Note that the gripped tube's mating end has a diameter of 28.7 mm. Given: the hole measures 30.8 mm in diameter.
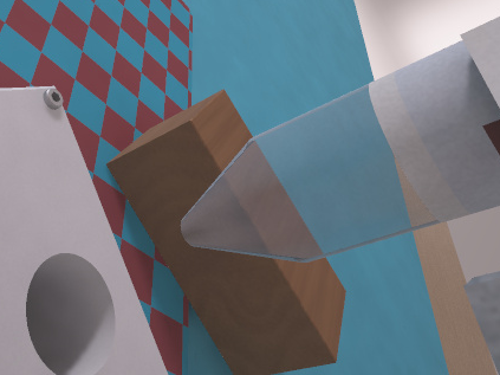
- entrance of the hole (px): (73, 313)
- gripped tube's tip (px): (189, 231)
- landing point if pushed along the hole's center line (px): (91, 268)
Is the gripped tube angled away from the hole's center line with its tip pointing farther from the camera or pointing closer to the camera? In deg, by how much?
0°
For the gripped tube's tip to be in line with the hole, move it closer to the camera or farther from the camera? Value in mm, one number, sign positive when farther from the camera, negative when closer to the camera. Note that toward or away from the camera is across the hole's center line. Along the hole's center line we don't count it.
-11
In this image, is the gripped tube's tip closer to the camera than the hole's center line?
no
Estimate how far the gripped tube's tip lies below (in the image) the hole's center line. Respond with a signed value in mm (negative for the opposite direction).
-9
